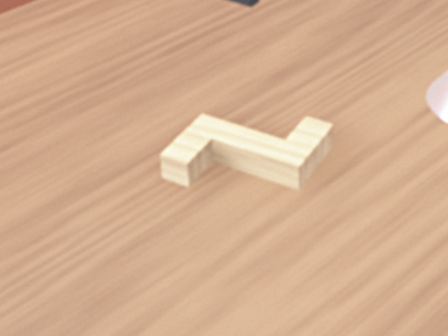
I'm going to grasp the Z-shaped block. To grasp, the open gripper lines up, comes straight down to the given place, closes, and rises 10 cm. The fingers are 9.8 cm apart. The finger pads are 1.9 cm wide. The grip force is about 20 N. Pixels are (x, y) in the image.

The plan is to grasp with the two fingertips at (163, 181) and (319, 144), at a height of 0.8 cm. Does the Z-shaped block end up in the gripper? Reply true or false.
false
